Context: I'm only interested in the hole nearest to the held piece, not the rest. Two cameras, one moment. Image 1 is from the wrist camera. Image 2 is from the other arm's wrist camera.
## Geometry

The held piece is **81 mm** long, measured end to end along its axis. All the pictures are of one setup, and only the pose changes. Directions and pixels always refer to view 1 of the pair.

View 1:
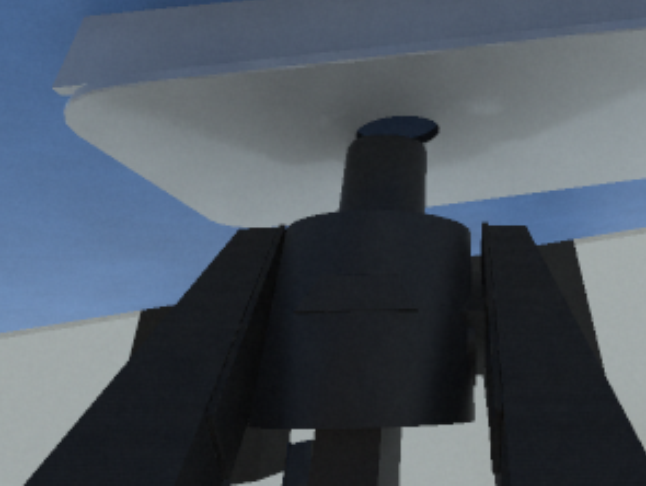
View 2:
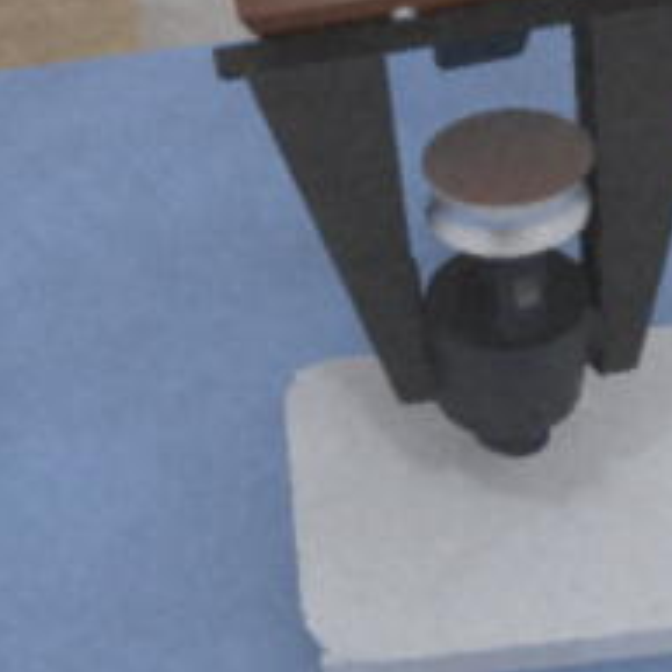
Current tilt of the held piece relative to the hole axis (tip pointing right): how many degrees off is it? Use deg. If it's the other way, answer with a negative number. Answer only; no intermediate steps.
6
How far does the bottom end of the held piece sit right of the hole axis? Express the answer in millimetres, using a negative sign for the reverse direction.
-2.5
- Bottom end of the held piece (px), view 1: [387, 148]

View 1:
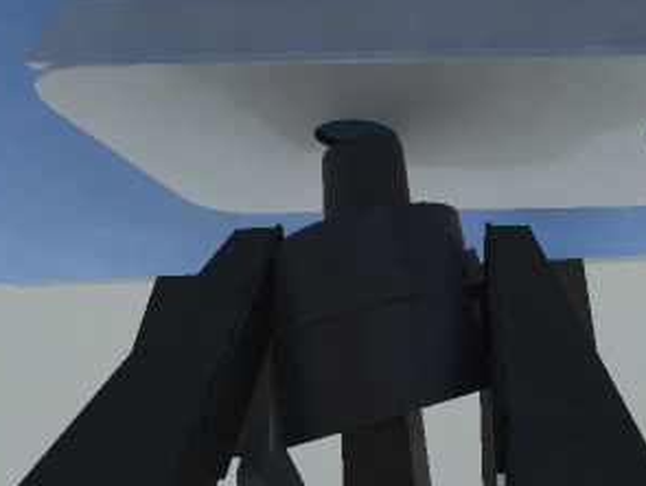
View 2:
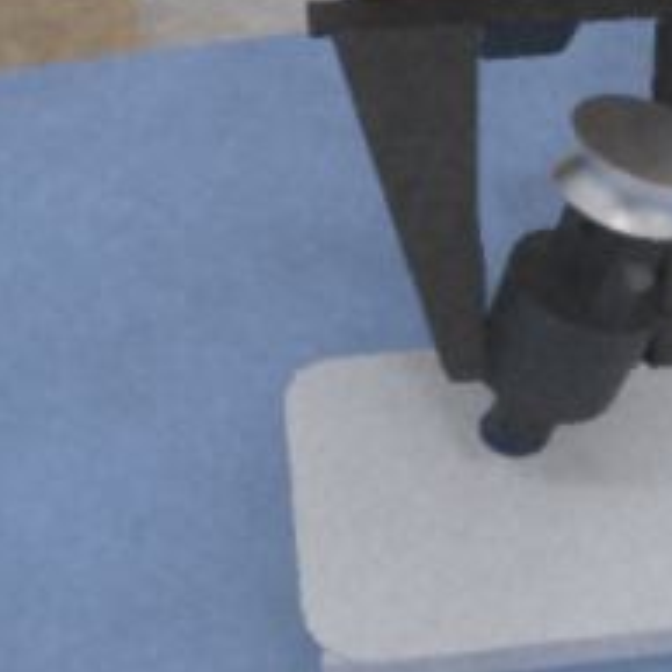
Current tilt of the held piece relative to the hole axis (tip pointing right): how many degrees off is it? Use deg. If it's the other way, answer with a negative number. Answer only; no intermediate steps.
-12
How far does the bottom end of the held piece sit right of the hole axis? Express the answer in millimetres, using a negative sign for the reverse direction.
2.0
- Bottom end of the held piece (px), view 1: [362, 150]

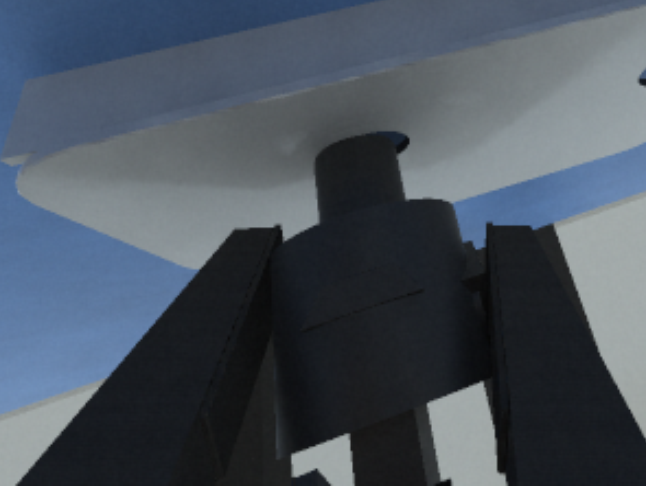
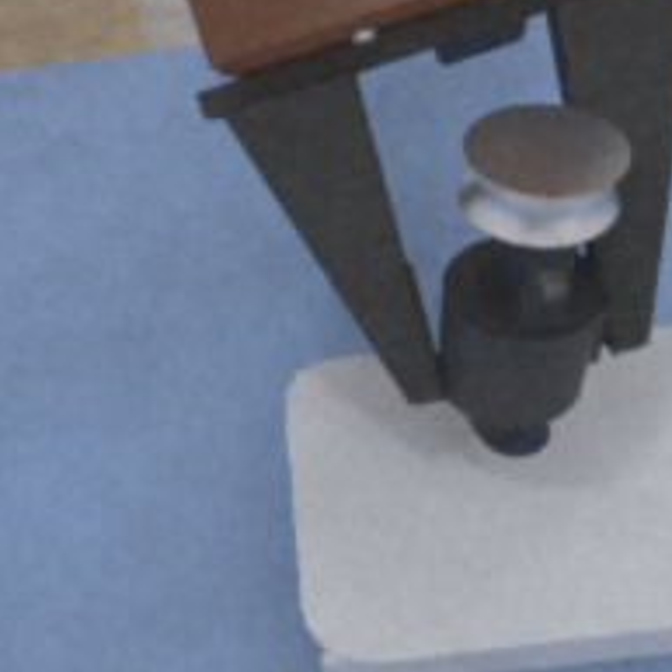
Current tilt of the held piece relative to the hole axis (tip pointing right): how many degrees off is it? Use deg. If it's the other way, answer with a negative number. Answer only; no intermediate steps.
-1
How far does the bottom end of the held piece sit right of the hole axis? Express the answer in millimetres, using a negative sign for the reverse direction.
-3.3
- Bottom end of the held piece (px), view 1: [354, 152]

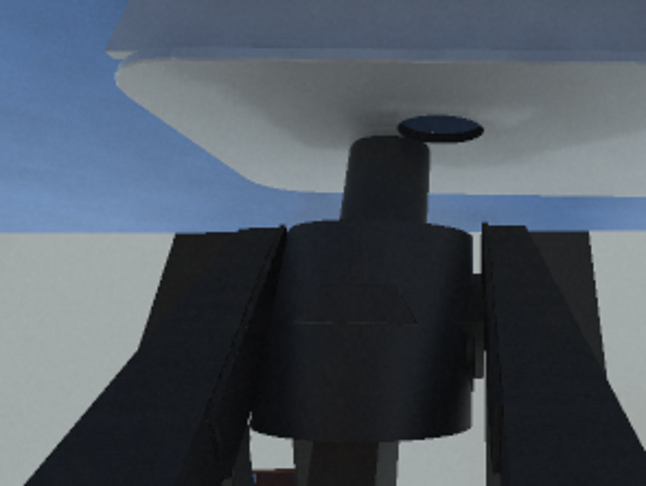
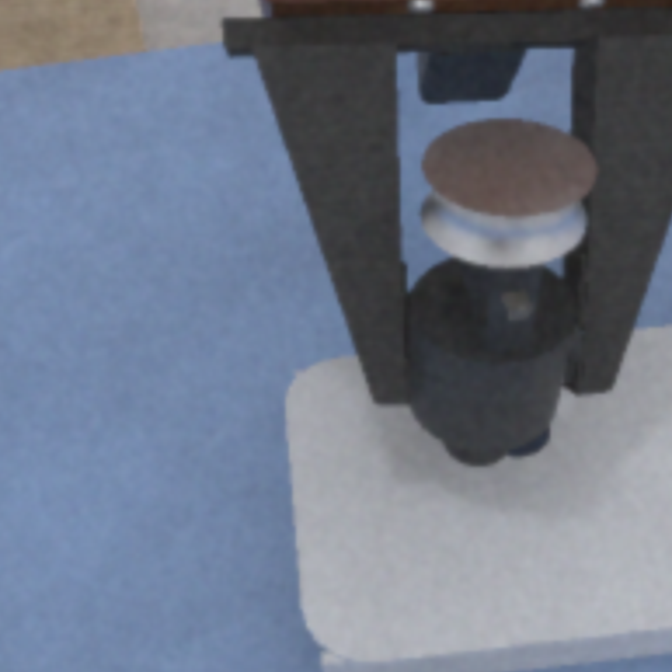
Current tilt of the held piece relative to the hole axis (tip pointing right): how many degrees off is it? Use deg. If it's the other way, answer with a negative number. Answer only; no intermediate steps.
0
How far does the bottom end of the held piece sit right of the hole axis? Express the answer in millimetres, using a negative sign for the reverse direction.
-10.9
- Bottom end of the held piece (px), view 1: [391, 147]

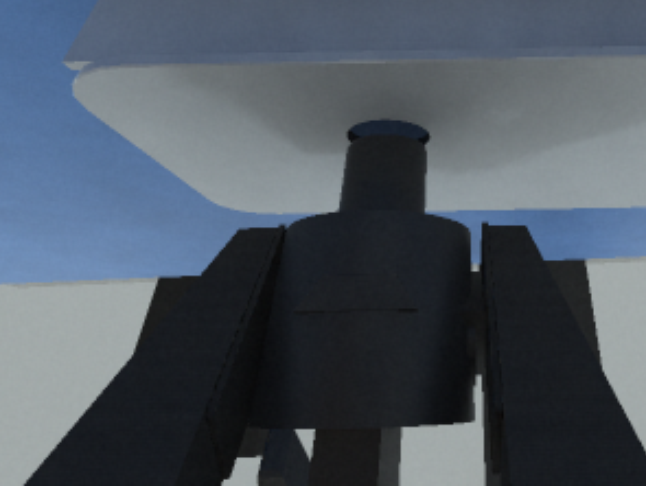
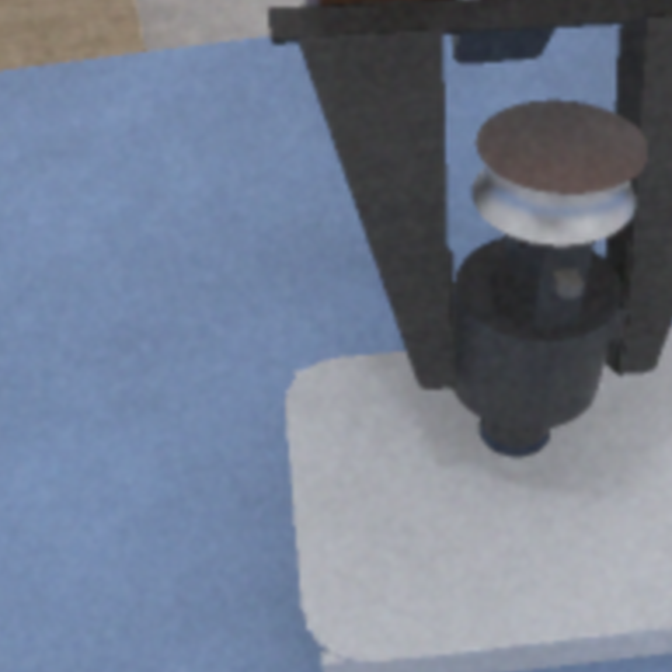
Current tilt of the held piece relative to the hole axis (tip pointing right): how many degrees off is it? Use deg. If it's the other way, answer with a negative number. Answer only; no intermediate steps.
0
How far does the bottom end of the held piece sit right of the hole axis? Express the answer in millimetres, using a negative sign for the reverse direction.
0.0
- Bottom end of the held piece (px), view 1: [387, 148]

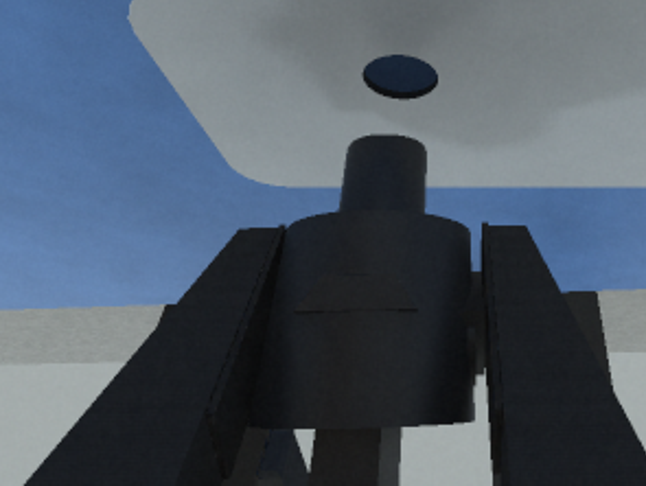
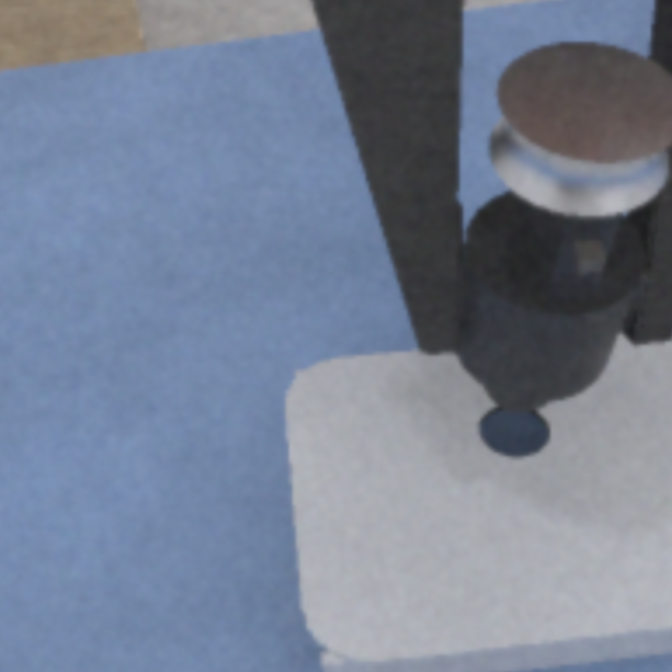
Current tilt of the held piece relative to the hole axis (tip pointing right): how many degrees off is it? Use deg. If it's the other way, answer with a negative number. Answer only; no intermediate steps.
-2
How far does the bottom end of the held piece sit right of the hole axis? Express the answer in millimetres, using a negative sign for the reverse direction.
-1.0
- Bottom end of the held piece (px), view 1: [387, 148]
